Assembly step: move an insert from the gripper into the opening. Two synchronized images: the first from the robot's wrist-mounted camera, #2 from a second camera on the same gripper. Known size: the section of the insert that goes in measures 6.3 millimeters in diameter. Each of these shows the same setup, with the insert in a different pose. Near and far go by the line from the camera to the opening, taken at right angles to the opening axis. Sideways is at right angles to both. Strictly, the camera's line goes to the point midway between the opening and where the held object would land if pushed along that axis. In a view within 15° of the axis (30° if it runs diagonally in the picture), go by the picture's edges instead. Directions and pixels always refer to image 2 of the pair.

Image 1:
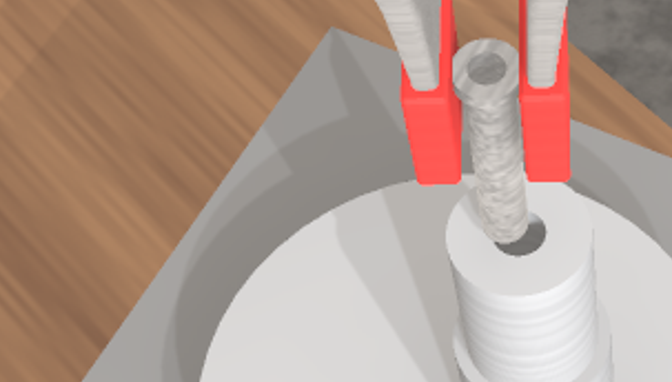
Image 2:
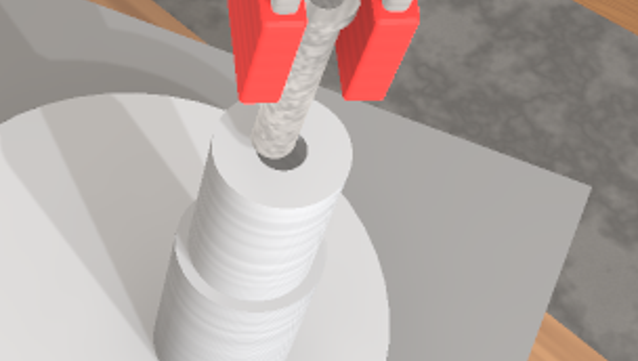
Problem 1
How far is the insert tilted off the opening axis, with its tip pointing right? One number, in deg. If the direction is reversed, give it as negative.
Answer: -2

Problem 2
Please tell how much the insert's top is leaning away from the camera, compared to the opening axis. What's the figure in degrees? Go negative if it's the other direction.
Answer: -2

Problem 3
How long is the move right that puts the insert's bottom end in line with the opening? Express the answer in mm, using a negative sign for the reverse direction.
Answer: 1.6

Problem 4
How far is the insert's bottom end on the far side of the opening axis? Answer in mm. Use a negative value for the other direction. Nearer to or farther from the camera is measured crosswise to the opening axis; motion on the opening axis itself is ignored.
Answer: -0.6

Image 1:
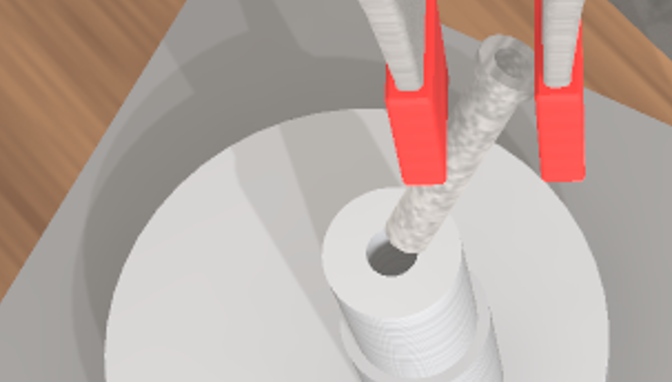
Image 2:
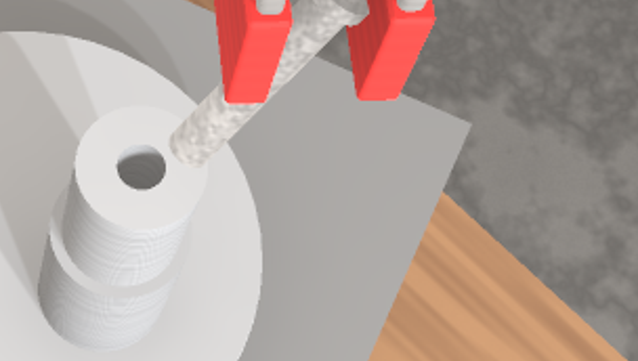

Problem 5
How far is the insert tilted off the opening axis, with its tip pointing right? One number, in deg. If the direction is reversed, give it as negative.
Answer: -20

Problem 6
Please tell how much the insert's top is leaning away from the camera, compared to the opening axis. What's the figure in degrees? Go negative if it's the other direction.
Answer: 27

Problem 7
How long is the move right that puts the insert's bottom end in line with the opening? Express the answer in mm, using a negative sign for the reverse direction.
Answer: -5.4

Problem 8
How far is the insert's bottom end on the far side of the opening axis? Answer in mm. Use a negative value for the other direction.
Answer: -2.3

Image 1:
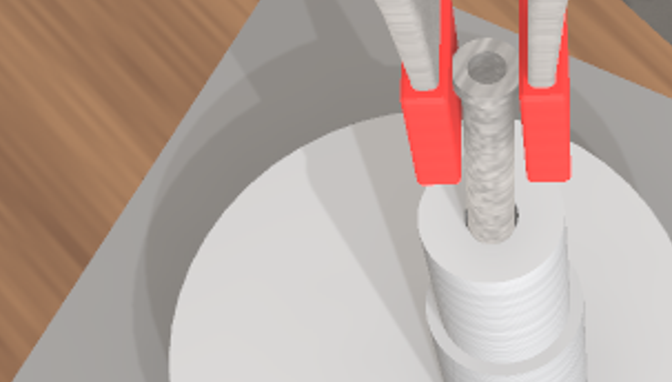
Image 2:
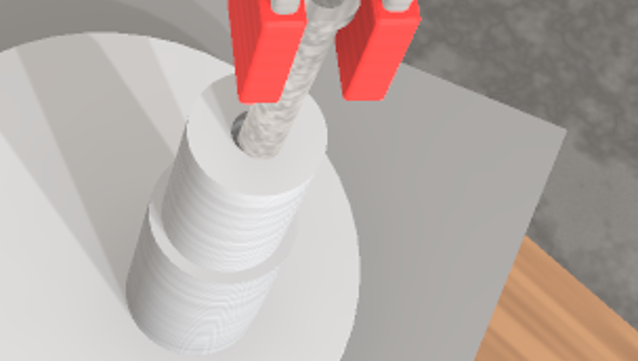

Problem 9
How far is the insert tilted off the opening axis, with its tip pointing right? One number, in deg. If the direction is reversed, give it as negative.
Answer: -1

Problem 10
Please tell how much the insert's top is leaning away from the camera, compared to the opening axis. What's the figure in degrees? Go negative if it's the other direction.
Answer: 6

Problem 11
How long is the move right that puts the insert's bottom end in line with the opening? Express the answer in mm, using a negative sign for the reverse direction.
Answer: -0.8

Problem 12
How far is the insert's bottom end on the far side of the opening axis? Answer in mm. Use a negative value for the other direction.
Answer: -1.6

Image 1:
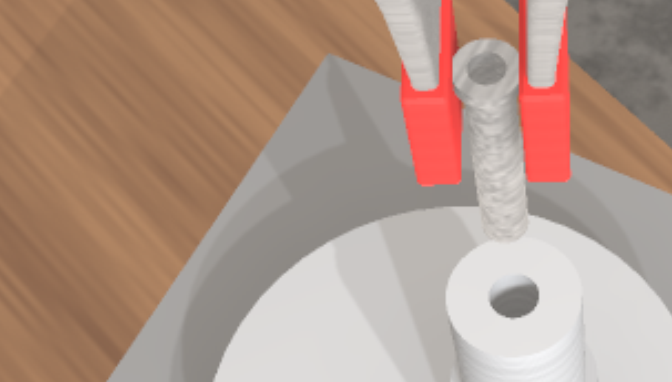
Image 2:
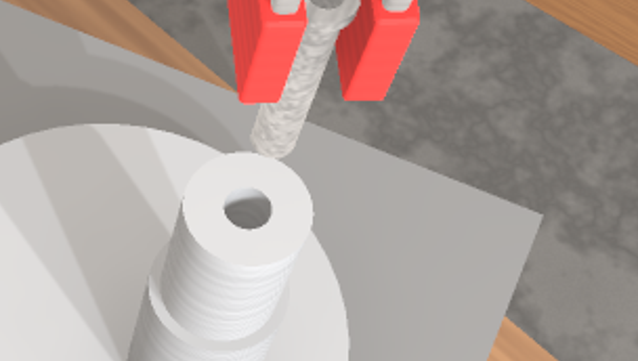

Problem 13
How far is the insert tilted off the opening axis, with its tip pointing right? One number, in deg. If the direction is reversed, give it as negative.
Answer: 0

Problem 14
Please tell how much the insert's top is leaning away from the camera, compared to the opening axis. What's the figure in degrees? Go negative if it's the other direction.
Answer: 0

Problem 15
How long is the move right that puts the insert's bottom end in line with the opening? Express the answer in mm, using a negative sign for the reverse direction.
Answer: 0.0

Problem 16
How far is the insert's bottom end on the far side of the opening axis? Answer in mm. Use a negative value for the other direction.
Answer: 0.0

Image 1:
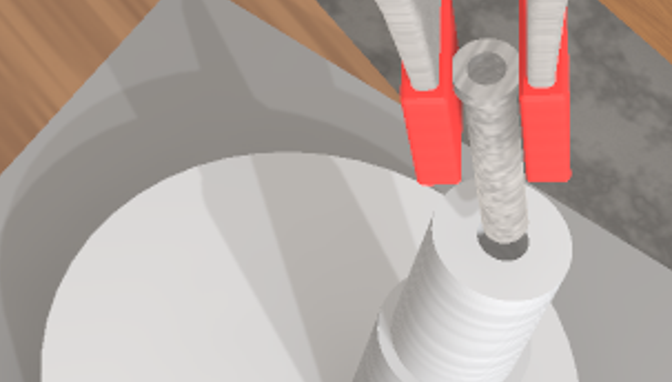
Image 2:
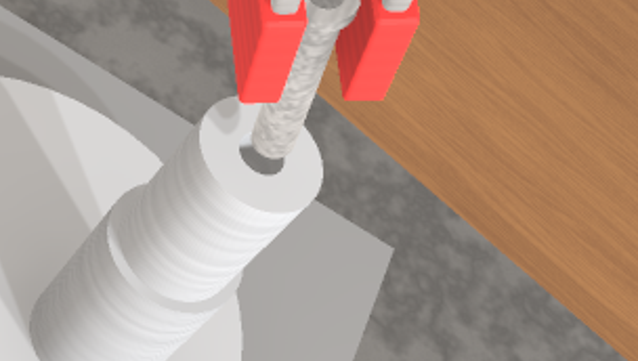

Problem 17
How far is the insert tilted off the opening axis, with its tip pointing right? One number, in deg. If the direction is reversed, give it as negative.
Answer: 12

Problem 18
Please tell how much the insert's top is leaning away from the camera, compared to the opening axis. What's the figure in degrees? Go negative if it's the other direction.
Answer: -14

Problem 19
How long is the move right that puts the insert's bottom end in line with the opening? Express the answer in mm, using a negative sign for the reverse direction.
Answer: 0.2

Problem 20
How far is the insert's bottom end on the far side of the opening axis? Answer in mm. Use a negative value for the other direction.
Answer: -1.3
